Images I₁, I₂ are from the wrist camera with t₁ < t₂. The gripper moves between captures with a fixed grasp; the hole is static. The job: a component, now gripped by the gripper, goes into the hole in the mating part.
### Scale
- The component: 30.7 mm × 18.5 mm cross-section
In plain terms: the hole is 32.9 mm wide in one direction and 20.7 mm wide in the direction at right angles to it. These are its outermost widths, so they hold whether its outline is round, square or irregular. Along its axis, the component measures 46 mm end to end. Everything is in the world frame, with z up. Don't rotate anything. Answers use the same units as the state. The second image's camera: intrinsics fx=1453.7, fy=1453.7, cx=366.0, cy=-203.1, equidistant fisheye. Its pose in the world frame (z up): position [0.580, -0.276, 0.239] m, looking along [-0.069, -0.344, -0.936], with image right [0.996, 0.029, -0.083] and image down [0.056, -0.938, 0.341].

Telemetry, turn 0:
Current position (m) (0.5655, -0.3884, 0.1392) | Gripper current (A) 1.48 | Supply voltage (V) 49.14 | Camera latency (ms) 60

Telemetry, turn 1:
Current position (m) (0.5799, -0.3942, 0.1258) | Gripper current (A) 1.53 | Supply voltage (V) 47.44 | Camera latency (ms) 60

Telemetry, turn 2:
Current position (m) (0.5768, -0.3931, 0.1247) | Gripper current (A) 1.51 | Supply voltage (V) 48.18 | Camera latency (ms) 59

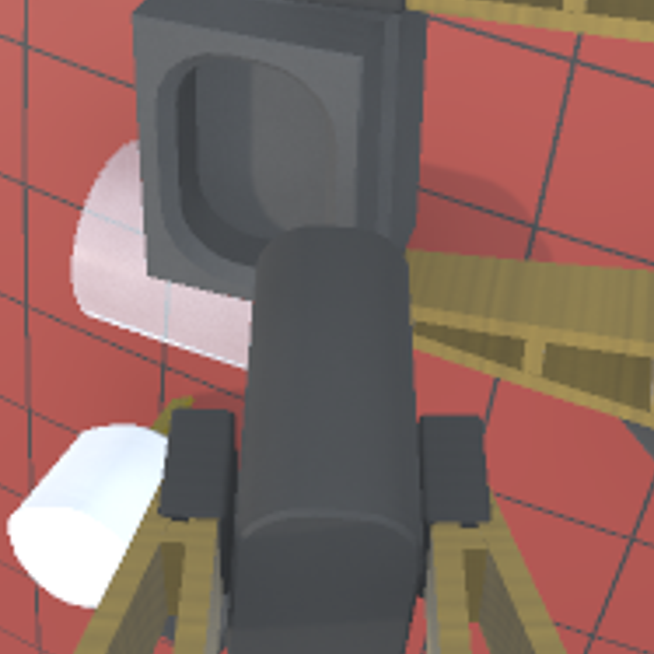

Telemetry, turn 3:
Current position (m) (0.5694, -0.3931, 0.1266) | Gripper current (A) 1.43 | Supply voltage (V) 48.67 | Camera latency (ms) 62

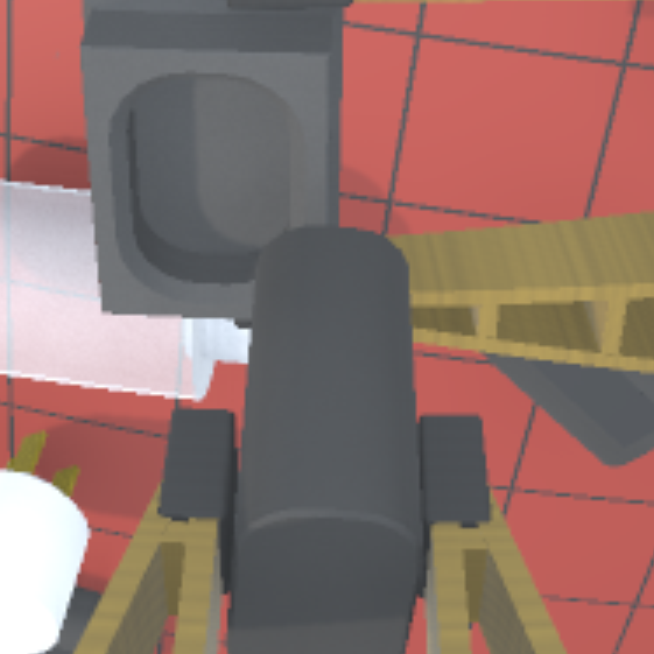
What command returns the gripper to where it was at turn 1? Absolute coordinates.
(0.5799, -0.3942, 0.1258)

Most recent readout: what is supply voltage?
48.67 V
